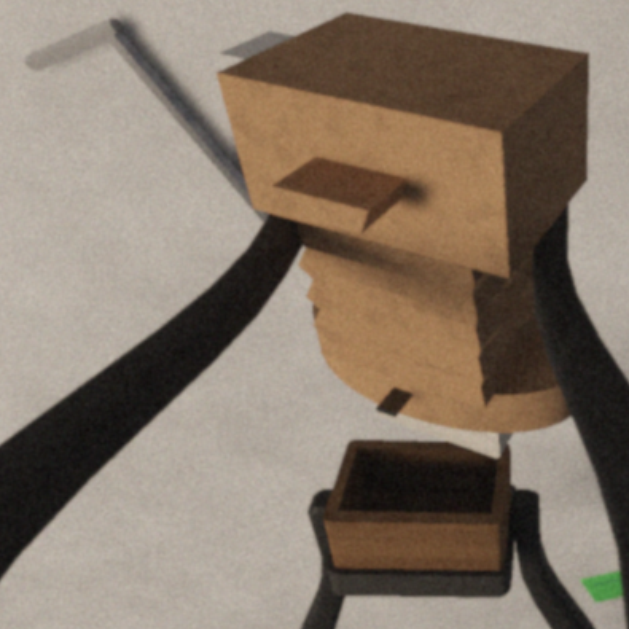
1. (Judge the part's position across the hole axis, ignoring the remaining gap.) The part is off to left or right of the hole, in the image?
Right

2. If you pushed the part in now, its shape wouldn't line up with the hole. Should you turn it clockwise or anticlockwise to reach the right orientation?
Turn it anticlockwise.

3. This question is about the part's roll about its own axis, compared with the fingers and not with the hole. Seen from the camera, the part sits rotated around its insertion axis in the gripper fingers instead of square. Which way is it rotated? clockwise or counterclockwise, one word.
clockwise

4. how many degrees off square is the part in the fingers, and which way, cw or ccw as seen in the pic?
22.2° cw

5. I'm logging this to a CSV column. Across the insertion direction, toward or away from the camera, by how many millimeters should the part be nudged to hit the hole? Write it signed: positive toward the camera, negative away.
5.8

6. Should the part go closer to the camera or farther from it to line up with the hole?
Closer

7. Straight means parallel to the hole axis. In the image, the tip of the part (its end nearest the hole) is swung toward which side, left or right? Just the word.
right
